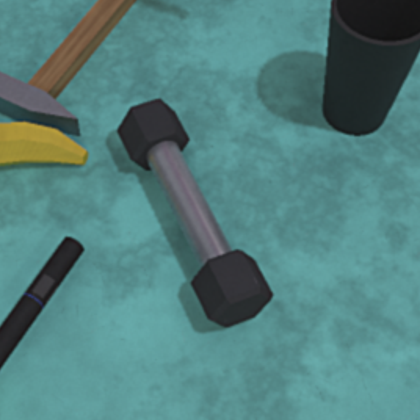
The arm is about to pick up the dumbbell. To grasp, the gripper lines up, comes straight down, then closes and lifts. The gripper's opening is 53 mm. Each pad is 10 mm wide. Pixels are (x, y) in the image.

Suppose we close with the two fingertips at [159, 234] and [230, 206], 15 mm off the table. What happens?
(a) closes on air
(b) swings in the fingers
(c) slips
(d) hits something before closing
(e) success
e
